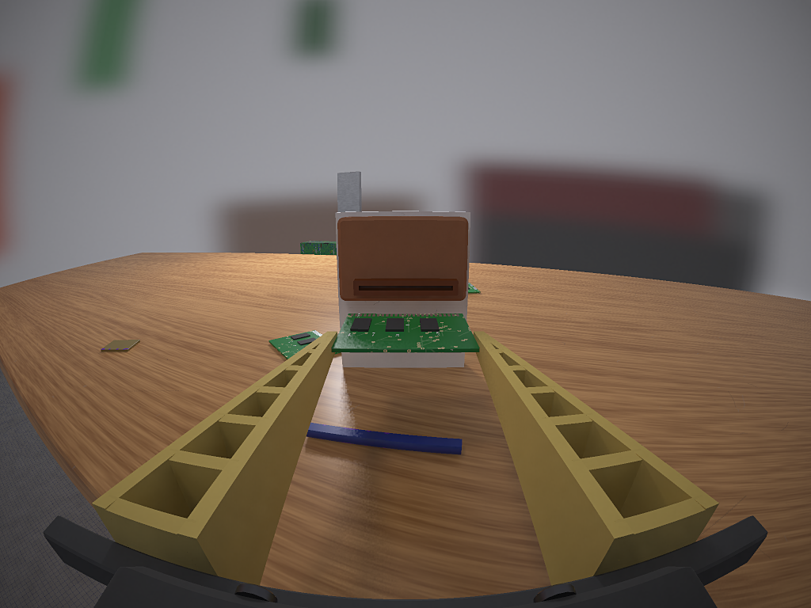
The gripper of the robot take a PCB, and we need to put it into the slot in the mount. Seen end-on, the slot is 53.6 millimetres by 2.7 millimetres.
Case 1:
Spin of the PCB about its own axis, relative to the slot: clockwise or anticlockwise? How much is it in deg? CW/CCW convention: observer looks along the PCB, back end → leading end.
0°
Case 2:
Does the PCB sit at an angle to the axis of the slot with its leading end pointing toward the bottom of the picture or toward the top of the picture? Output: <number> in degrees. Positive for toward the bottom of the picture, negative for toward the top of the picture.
0
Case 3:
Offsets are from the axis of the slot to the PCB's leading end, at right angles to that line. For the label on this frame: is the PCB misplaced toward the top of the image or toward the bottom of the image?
Bottom
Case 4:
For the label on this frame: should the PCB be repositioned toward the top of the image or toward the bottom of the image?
Top
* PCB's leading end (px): (405, 315)
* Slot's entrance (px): (405, 288)
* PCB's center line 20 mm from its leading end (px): (405, 329)
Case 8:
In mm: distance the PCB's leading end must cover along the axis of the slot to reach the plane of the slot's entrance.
Can't tell exactly from nearly end-on: about 29 to 51 mm. A look from the side would help.
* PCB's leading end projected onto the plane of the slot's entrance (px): (405, 293)
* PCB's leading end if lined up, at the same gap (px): (405, 308)
